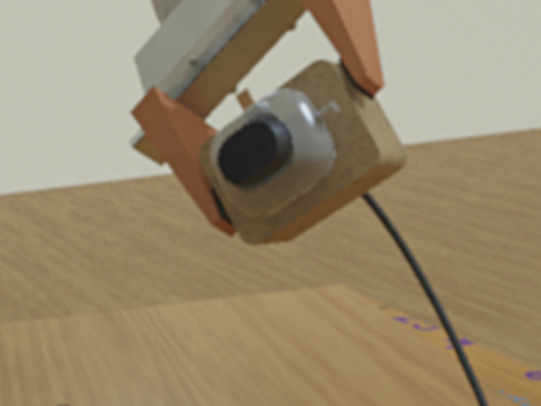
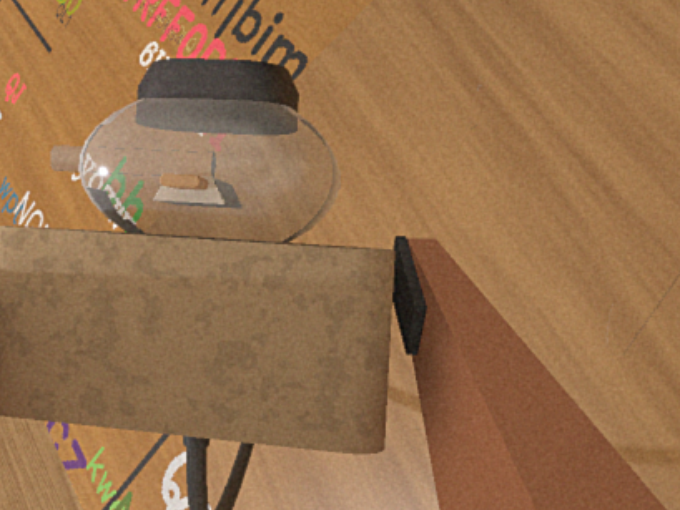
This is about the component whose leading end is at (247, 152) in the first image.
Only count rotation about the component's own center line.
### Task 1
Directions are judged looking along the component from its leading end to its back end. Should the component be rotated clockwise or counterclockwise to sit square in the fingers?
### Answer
Counterclockwise
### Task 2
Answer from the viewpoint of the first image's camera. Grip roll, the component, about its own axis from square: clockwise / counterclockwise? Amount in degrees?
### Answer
Clockwise, 11°
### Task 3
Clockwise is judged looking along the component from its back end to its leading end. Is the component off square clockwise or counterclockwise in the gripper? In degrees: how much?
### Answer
Counterclockwise, 11°
